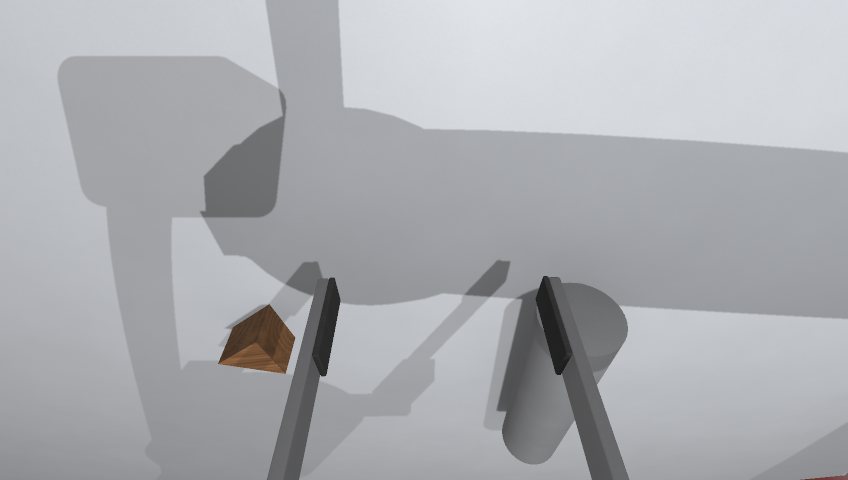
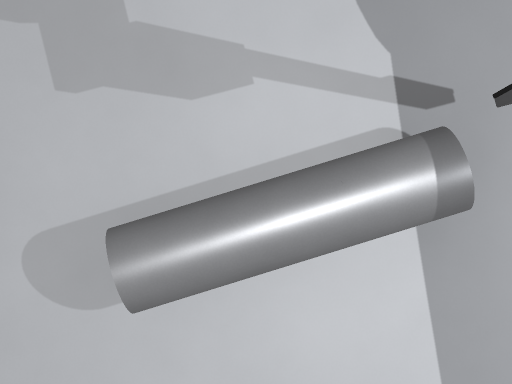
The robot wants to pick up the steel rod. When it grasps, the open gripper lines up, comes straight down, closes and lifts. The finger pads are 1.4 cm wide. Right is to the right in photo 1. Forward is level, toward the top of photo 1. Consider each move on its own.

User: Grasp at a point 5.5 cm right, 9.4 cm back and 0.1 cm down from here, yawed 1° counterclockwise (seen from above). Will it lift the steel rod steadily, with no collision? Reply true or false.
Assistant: false

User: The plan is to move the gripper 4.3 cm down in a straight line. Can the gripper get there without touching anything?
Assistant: No.

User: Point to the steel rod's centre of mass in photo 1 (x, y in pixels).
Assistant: [548, 390]

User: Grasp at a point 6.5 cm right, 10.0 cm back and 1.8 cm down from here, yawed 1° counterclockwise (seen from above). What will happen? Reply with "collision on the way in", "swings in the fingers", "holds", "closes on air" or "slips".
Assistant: holds

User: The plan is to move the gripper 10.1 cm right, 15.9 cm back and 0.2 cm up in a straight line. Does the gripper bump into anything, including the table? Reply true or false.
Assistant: true

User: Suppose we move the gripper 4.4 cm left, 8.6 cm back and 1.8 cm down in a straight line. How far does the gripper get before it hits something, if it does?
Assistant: About 7.9 cm
